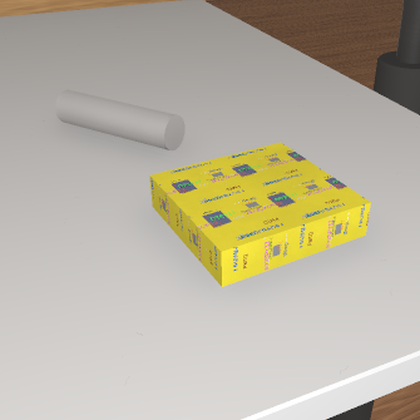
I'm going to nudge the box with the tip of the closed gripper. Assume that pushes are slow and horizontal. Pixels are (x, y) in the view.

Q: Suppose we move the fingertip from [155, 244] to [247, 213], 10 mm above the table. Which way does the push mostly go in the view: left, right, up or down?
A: right

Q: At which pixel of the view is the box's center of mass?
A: [255, 204]

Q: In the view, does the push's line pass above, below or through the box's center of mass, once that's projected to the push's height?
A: Through it

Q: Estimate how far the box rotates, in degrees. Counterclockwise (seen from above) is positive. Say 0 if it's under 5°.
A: 0
